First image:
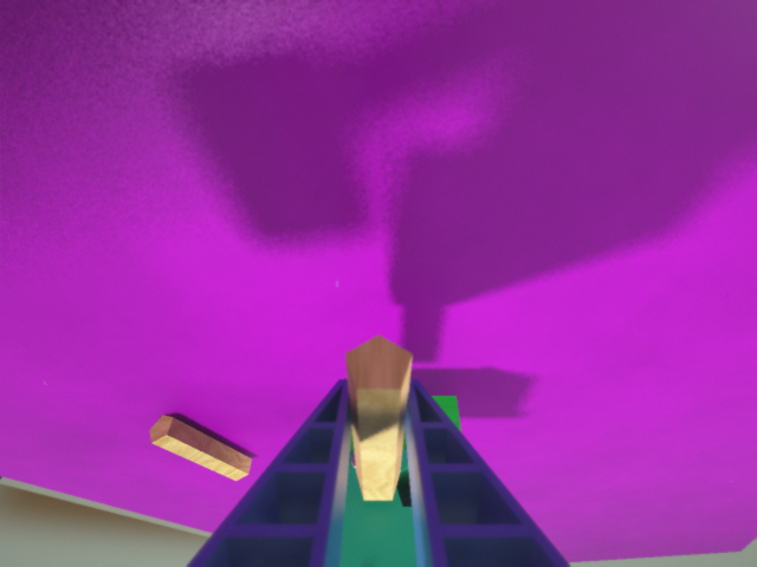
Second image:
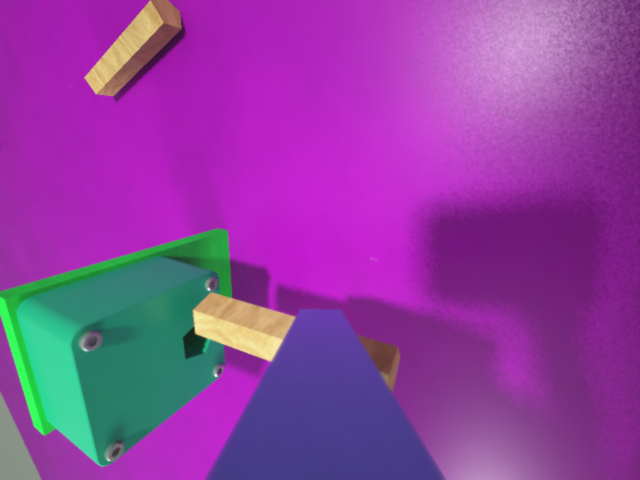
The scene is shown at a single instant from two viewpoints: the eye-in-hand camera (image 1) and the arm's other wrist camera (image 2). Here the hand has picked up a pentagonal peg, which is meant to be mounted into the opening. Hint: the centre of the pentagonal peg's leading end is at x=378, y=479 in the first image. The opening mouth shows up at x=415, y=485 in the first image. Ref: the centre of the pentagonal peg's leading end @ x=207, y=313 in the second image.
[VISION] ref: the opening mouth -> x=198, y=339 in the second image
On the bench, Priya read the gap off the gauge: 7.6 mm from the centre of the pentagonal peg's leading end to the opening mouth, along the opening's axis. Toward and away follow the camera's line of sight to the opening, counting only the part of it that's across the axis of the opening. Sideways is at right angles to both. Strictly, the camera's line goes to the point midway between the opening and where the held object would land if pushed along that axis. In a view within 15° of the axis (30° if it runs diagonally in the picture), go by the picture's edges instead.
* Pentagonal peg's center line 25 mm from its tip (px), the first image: x=378, y=452
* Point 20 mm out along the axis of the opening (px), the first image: x=419, y=469
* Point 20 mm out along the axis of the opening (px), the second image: x=231, y=354
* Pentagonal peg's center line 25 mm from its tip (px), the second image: x=256, y=329
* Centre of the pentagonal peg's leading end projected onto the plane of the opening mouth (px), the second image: x=195, y=308
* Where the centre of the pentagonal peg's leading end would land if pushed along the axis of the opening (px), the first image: x=378, y=485
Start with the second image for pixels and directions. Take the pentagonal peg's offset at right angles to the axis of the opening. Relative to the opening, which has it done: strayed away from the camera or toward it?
toward
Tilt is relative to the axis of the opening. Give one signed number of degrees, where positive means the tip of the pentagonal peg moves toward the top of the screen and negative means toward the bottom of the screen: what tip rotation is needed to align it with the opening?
2
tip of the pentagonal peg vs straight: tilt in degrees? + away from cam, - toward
-2°
